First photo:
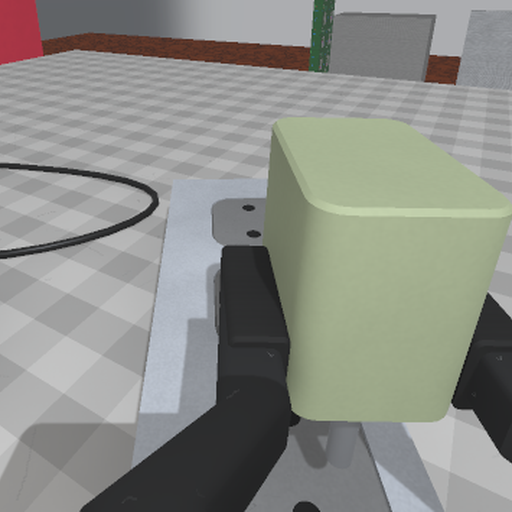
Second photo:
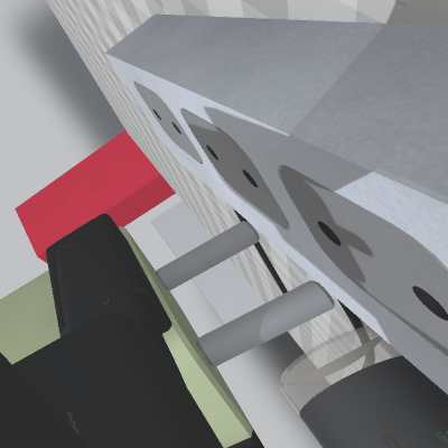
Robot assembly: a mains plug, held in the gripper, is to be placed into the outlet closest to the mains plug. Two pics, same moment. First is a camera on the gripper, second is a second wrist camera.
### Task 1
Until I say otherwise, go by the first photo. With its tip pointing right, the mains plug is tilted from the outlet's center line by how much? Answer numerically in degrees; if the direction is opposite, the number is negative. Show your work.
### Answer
Tip at (323, 408)
50 mm back along its center line: (366, 165)
If it were straight, that would be at (355, 164)
The difference has a component of 11.9 px right
At about 7.3 px/mm, that's 11.9 / 7.3 = 1.6 mm
Its back end leans asin(1.6 / 50) = 2° that way, so its tip points left
Answer: -2
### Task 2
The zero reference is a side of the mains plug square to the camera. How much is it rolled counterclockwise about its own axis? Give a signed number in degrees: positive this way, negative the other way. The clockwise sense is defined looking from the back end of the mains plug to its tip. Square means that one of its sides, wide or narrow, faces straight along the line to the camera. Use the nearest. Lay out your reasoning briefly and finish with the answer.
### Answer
Across its tip, its midline runs from (312, 407) to (334, 408)
Square to the camera, that would run from (312, 404) to (335, 412)
So it's rolled about 22° counterclockwise
Answer: 22
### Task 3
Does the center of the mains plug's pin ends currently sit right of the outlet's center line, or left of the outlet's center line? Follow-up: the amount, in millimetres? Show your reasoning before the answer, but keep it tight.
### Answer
Tip at (323, 408), outlet at (296, 460)
Gap along the axis ≈ 8.9 mm
Pushed straight in, it lands at (319, 440)
Its miss has a component of 20.7 px right
Scale that way ≈ 5.52 px/mm
Offset = 20.7 / 5.52 = 3.8 mm
Answer: 3.8 mm right
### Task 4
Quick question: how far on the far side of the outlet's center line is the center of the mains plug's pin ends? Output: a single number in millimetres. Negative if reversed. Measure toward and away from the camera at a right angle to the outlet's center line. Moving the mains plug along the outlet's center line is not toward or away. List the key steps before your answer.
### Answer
The first photo: tip at (323, 408), outlet at (296, 460)
The second photo: tip at (284, 257), outlet at (373, 263)
Let g be the gap along the axis, d the offset away from the first photo's camera, and s the offset to the right in the first photo
s ≈ 3.7 mm
In the first photo it looks 9.5 mm out along the axis: 0.57 g + 0.82 d - 0.03 s = 9.5
In the second photo it looks 8.4 mm out along the axis: 0.97 g + 0.1 d - 0.23 s = 8.4
Solving: g = 9.0 mm, d = 5.5 mm
Answer: 5.5
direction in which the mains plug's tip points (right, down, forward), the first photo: [-0.01, 0.92, 0.40]
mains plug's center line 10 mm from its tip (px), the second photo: (225, 288)
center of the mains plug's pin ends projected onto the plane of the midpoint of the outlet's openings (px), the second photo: (339, 225)
